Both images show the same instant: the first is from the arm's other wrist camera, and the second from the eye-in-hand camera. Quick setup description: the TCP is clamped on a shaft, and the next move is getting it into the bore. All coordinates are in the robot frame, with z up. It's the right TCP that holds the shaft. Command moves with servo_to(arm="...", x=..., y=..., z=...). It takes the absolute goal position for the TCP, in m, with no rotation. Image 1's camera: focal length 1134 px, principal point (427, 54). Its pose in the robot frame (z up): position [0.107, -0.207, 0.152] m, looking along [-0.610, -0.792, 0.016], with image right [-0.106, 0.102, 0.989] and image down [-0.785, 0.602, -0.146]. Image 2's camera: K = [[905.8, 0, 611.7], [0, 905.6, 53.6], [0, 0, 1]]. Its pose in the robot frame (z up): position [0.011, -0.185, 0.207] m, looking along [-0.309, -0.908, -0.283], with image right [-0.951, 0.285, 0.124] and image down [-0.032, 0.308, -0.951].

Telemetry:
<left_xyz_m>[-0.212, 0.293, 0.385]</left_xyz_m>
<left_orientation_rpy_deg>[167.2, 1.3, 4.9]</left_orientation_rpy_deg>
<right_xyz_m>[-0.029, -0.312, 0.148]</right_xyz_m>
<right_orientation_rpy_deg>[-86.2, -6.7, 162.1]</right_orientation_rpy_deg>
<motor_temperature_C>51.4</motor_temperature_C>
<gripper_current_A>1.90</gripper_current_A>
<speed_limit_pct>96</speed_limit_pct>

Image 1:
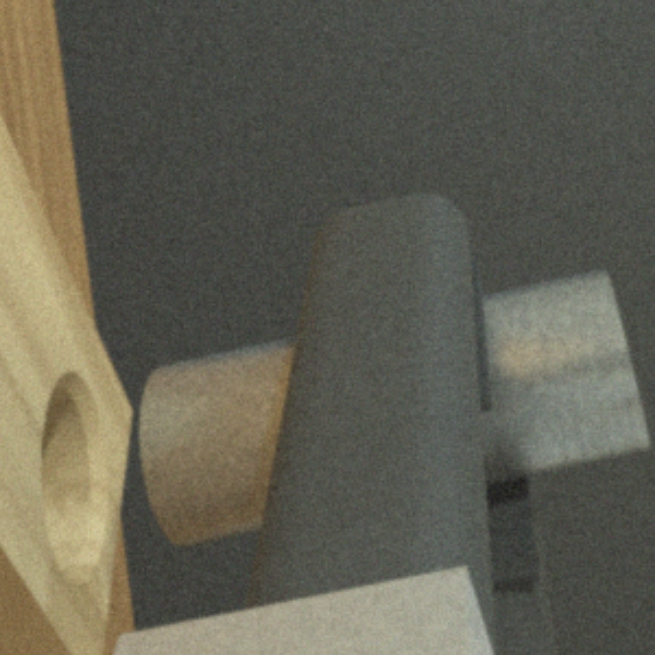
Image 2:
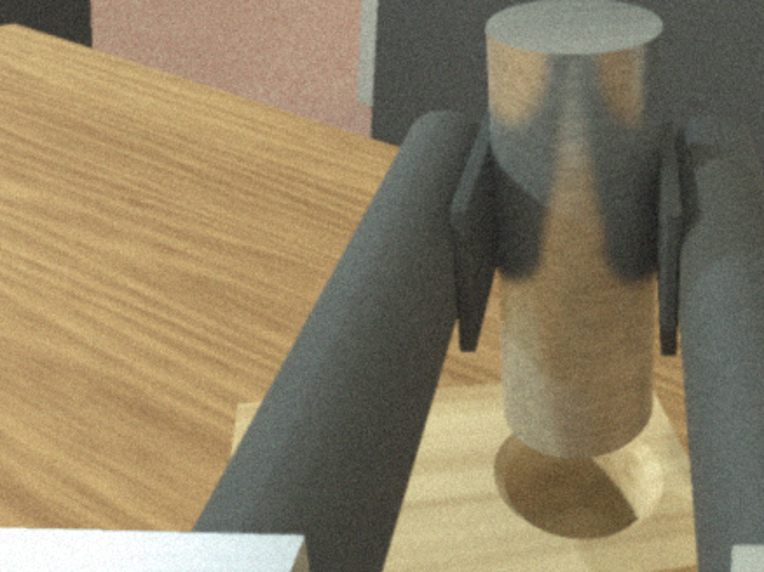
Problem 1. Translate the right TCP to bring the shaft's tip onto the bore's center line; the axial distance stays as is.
servo_to(arm="right", x=-0.031, y=-0.312, z=0.148)
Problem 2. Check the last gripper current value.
1.90 A
